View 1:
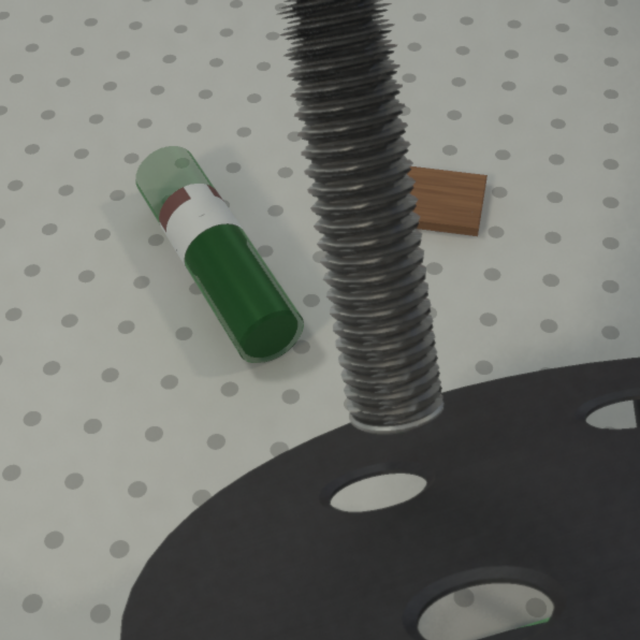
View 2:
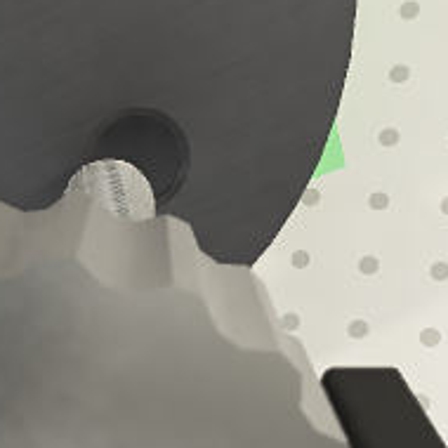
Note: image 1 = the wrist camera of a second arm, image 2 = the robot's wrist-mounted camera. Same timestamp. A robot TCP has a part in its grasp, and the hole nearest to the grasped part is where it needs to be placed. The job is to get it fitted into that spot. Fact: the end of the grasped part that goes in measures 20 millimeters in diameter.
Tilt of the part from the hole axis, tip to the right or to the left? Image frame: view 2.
Right

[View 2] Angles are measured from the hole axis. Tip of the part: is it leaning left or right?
Right.

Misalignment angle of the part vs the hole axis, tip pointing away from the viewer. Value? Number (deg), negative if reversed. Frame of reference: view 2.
7

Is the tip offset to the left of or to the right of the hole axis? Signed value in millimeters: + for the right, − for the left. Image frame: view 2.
-7

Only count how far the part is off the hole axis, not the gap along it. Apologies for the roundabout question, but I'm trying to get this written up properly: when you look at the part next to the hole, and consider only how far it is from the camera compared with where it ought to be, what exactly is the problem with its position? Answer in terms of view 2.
It's too far from the camera
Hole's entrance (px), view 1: (376, 485)
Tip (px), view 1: (396, 413)
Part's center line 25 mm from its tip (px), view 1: (378, 297)
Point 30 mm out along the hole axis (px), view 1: (344, 344)
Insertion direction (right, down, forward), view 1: [0.23, 0.93, 0.29]
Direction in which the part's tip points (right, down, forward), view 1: [0.17, 0.89, 0.41]
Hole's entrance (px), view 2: (135, 163)
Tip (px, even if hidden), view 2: (108, 204)
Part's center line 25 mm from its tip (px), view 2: (102, 235)
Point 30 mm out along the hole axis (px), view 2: (144, 209)
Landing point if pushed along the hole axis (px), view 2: (107, 185)
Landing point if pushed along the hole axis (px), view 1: (409, 471)

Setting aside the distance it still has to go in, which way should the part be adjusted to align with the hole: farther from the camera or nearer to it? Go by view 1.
Nearer
